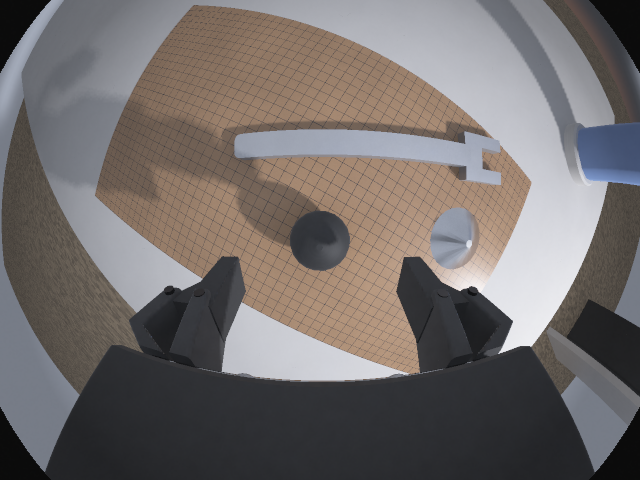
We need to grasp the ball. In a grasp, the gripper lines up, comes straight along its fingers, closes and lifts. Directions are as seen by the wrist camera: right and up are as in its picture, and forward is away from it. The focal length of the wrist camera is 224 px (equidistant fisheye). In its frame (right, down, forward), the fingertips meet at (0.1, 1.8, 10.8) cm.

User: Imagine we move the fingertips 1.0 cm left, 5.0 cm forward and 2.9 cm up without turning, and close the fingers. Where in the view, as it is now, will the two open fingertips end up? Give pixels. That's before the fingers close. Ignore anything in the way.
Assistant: (252, 225) and (362, 225)

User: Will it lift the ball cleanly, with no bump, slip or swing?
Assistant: Yes

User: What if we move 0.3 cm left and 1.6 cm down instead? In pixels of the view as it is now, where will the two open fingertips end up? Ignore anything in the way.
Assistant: (238, 305) and (392, 306)

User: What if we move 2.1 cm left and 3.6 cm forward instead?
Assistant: (231, 266) and (349, 267)
